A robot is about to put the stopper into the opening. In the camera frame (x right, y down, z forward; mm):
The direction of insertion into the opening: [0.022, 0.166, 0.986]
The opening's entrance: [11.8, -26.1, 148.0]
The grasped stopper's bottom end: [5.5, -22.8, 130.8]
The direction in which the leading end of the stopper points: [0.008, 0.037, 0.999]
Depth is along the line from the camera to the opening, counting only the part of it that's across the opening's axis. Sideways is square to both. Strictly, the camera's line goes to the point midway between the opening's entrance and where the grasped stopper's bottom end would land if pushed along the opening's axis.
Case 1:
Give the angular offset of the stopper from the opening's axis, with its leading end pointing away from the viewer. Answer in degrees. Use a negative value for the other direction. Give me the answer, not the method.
7
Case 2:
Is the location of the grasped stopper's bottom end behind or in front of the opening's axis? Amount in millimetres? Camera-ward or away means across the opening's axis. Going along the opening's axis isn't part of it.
in front, 7 mm
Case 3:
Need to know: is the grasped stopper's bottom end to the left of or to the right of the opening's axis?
left
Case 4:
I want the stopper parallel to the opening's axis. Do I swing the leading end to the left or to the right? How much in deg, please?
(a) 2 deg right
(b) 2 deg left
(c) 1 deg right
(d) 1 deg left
a
